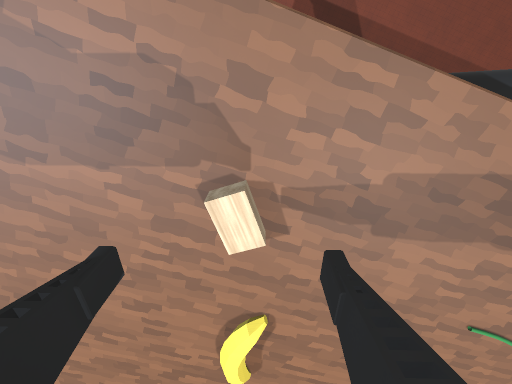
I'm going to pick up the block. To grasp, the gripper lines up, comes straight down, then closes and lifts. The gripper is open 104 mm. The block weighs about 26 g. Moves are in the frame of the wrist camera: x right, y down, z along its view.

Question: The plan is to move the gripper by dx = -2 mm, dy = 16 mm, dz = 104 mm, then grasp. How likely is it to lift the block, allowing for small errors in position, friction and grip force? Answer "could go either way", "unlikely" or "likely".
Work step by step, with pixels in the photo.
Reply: Open fingertips: (181, 245) and (288, 247)
Their height above the table: 6 mm
Way in: clear.
The fingers overlap it by 16 mm from their tips.
They meet a corner or a slope.
That's too steep for friction to hold.
Answer: unlikely
